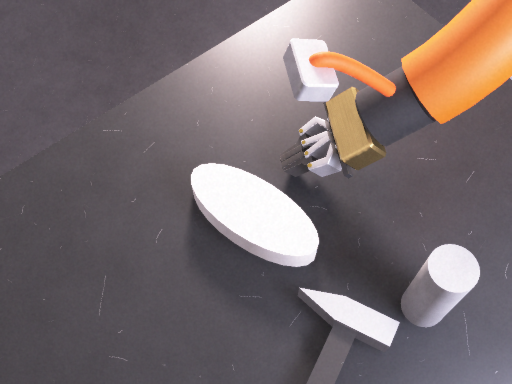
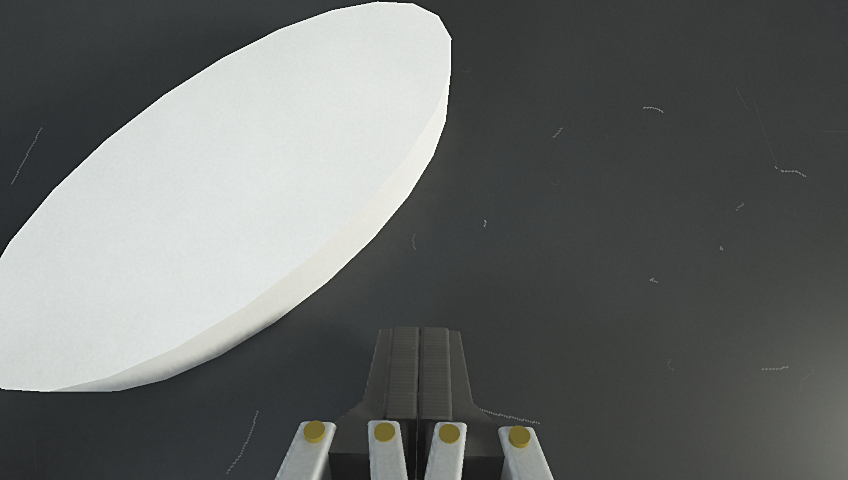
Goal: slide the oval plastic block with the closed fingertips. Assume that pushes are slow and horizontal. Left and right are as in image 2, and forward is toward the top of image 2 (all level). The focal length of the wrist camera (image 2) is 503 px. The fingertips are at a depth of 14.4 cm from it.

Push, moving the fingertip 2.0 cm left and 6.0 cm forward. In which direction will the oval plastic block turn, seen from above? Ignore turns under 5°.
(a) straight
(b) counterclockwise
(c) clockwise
b
